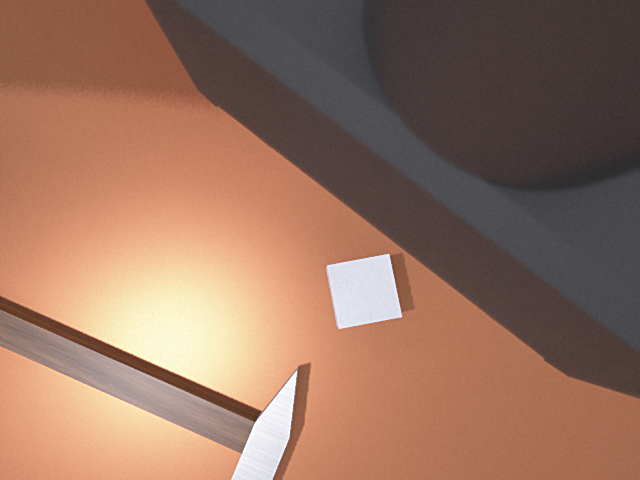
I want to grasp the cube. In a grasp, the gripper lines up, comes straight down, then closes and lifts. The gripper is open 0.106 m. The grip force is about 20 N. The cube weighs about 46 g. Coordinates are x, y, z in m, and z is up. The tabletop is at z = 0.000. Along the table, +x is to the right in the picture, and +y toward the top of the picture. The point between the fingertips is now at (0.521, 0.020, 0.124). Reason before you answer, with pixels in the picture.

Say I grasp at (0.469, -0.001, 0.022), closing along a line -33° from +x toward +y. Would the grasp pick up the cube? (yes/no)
Open fingertips: (210, 230) and (354, 324)
Their height above the table: 0.022 m
Way in: a finger hits the cube at (377, 320).
Answer: no
